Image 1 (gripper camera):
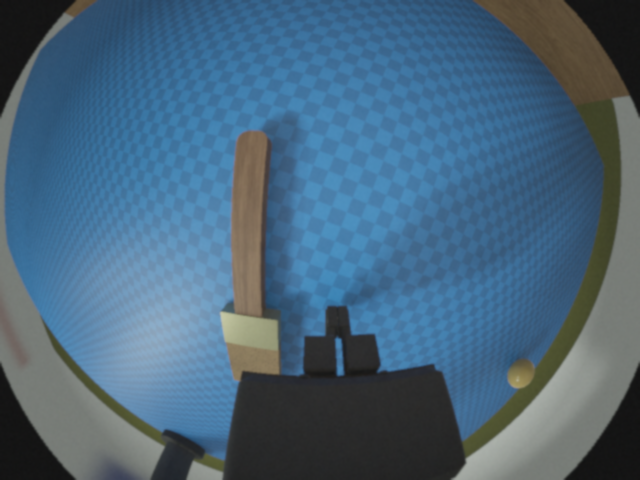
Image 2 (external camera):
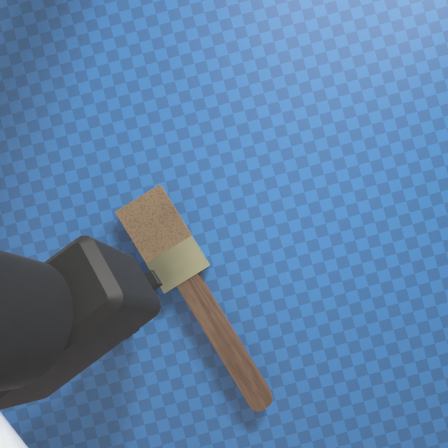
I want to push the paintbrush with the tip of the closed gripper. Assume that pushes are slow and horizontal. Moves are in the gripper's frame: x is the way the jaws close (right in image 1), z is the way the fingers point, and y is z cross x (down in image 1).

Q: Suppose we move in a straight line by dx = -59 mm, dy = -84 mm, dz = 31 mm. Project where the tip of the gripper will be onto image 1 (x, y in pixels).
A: (232, 166)

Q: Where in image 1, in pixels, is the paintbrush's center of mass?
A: (250, 305)

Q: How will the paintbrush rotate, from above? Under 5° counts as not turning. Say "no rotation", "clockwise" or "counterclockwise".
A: counterclockwise

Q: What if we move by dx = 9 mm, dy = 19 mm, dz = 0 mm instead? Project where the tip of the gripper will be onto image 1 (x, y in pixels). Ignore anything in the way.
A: (347, 329)

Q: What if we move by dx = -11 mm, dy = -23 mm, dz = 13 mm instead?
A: (318, 272)

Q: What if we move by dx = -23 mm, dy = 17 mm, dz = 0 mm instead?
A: (301, 328)
